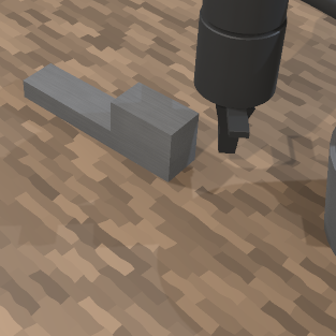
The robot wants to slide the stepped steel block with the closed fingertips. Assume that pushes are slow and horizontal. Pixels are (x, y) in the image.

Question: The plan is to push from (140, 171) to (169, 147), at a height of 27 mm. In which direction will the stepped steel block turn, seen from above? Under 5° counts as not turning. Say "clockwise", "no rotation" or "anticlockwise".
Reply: anticlockwise
